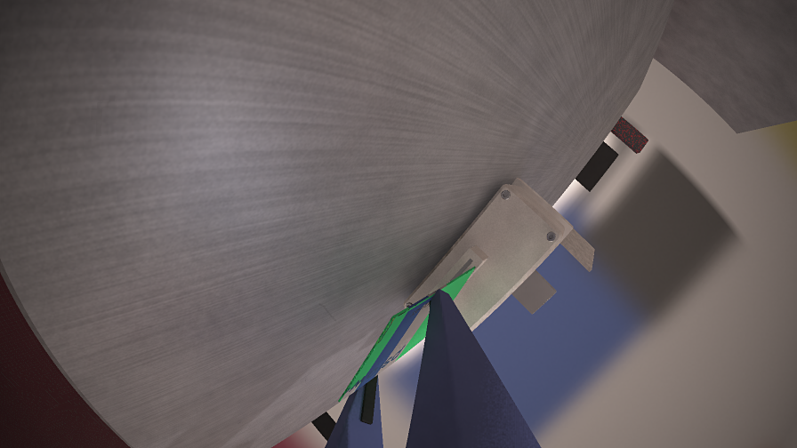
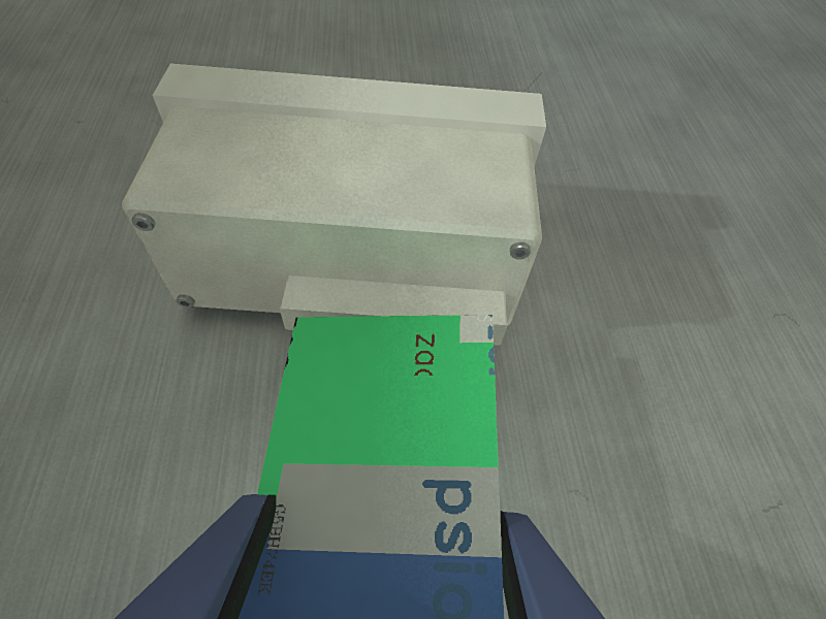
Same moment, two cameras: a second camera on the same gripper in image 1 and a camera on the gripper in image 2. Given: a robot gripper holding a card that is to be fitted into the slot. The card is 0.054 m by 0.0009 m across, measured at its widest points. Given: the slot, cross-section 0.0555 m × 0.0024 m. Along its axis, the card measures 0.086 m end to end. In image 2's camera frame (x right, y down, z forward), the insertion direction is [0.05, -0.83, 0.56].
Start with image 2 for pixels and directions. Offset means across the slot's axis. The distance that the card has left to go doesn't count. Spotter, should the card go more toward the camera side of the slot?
No
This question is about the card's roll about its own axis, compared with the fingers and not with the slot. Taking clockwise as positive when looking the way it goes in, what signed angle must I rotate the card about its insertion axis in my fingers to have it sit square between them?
10°
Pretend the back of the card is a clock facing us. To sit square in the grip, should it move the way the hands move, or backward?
It should move the way the hands move, 10°.
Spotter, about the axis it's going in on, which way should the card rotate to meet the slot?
Clockwise
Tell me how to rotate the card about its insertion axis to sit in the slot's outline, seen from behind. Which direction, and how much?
Clockwise, 9 degrees
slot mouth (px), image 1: [442, 291]
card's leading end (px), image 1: [451, 302]
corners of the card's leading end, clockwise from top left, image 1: [473, 268], [474, 269], [430, 332], [429, 331]
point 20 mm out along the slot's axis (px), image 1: [427, 301]
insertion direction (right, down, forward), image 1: [0.53, -0.07, 0.85]
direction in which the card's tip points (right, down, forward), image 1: [0.53, -0.07, 0.85]
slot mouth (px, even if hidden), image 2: [393, 327]
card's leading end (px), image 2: [392, 316]
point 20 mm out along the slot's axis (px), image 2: [388, 390]
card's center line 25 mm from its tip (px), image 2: [384, 400]
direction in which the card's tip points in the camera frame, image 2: [0.05, -0.83, 0.56]
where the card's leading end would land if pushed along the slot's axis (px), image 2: [392, 310]
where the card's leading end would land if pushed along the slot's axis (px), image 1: [452, 301]
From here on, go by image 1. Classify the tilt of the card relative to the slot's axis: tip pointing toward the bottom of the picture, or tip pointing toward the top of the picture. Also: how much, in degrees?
0°
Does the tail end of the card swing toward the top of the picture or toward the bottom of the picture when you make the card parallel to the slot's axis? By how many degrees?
0°
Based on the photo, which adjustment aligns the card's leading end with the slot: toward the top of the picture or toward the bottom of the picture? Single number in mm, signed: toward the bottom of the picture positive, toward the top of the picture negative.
-5.1
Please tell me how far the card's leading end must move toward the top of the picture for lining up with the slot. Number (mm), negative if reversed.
5.1
